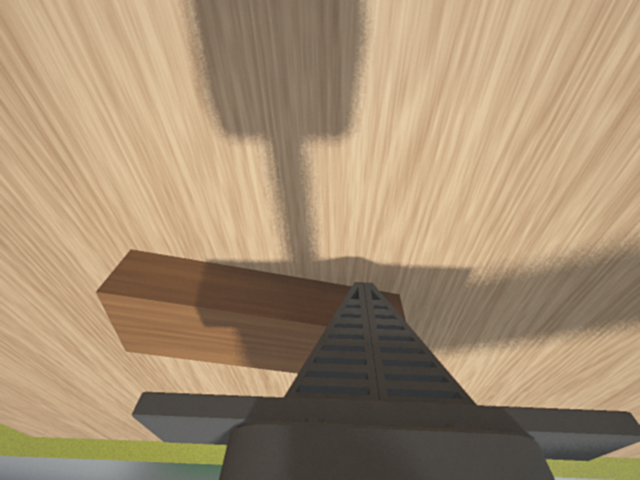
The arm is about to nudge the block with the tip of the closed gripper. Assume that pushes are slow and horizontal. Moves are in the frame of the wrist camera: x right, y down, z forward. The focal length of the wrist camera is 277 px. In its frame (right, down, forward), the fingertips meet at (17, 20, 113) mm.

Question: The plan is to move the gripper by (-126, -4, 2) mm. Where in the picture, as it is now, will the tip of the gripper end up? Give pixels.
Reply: (59, 278)

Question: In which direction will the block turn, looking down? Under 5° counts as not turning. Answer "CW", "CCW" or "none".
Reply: none

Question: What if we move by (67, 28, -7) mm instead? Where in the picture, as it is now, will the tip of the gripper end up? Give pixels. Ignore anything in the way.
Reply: (541, 365)

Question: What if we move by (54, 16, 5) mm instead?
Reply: (488, 323)

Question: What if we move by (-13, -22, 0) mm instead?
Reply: (331, 235)

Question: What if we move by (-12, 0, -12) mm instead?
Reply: (333, 294)

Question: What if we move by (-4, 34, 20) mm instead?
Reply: (347, 353)
